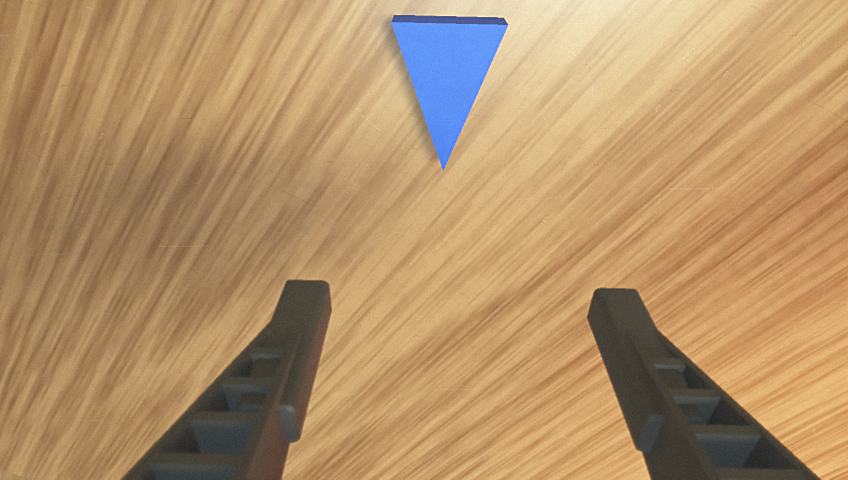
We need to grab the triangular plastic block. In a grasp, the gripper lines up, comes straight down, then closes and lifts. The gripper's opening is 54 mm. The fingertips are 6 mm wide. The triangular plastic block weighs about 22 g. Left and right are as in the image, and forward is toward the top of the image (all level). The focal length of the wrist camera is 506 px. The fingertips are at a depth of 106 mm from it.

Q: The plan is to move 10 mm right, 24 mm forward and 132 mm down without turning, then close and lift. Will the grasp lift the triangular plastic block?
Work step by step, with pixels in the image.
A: Open fingertips: (404, 37) and (539, 40)
Their height above the table: 20 mm
Way in: clear.
Between the pads: nothing. They close 4 mm short of it.
Answer: No.

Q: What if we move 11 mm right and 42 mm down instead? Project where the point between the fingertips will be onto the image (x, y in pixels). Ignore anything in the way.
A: (492, 202)

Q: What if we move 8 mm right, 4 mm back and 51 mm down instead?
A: (478, 200)

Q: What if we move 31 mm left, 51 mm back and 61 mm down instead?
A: (363, 297)
